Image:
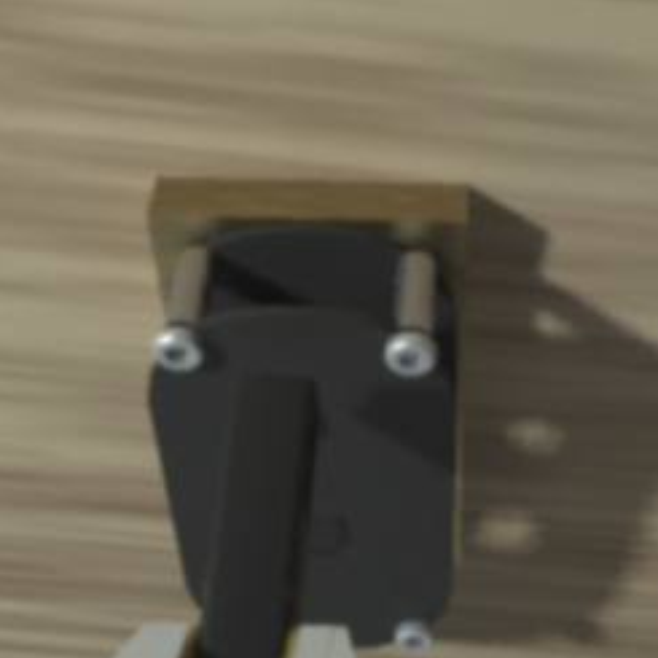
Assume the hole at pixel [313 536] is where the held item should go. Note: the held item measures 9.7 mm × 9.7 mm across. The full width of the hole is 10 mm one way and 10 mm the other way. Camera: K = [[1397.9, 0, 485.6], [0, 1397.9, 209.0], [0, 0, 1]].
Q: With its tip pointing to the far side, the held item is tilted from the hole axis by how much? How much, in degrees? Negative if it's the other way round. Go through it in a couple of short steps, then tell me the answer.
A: If it were straight, the held item would be seen about 50° from end-on
It's seen about 64° from end-on
Its tail end leans 64 - 50 = 14° to the far side, so its tip points to the near side
So: -14

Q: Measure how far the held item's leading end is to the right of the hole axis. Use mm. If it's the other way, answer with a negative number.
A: -7.0

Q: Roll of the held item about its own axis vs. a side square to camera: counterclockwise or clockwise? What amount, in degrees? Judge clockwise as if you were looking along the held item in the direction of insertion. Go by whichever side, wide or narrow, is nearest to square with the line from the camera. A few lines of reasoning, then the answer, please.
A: Across its tip, its midline runs from (236, 392) to (318, 394)
Square to the camera, that would run from (235, 389) to (318, 397)
So it's rolled about 9° counterclockwise
So: 9° counterclockwise

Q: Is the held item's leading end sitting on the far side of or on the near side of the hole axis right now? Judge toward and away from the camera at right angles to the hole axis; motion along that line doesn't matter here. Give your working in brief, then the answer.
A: Tip at (277, 393), hole at (313, 536)
Gap along the axis ≈ 7.9 mm
Pushed straight in, it lands at (285, 344)
Its miss has a component of 185.9 px to the near side
Scale that way ≈ 4.77 px/mm
Offset = 185.9 / 4.77 = 39.0 mm
So: near side

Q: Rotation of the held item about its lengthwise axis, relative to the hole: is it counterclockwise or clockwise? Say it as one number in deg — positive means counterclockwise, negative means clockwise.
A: 0

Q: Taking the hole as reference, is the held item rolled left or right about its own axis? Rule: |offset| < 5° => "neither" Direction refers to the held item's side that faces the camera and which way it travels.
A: neither

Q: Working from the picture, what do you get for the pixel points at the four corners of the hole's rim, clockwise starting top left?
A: (274, 514), (347, 515), (349, 557), (280, 555)

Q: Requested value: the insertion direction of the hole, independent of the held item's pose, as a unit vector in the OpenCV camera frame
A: [0.01, -0.66, 0.75]

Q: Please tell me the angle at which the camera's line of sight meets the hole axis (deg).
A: 55

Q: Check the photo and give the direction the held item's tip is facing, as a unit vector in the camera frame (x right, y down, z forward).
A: [0.02, -0.83, 0.56]

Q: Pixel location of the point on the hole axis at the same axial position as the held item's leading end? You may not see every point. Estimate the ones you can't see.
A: (307, 584)

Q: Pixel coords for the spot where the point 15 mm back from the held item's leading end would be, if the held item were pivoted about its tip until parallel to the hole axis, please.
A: (260, 497)
